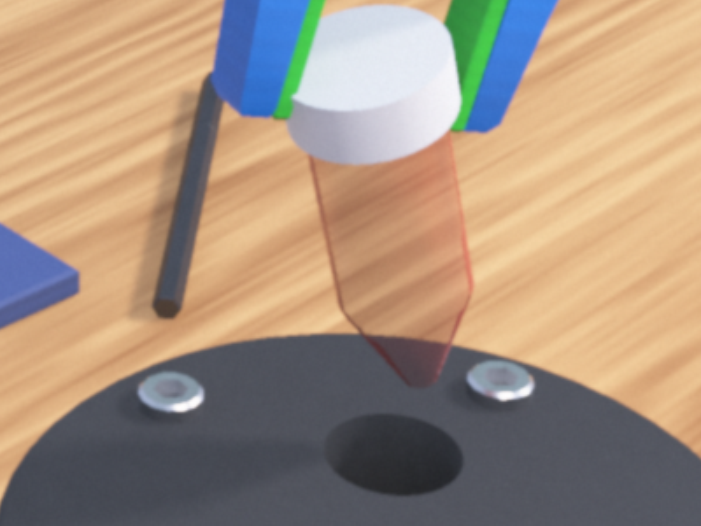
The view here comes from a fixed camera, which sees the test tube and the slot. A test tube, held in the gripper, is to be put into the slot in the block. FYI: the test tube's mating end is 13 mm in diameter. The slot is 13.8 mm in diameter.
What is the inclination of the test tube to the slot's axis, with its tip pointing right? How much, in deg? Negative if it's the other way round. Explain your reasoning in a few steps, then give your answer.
Tip at (421, 377)
30 mm back along its center line: (377, 139)
If it were straight, that would be at (451, 108)
The difference has a component of 69.4 px left
At about 11.14 px/mm, that's 69.4 / 11.14 = 6.2 mm
Its top leans asin(6.2 / 30) = 12° that way, so its tip points right
Final answer: 12

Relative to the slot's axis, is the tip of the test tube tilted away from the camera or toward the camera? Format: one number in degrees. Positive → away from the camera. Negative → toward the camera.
10

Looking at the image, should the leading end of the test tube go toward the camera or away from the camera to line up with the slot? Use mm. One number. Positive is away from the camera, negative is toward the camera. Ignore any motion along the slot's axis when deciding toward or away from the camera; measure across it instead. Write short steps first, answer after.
Tip at (421, 377), slot at (393, 453)
Gap along the axis ≈ 7.7 mm
Pushed straight in, it lands at (413, 440)
Its miss has a component of 15.6 px away from the camera
Scale that way ≈ 5.83 px/mm
Offset = 15.6 / 5.83 = 2.7 mm
Final answer: -2.7
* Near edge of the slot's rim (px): (388, 494)
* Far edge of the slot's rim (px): (397, 414)
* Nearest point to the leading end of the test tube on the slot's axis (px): (400, 390)
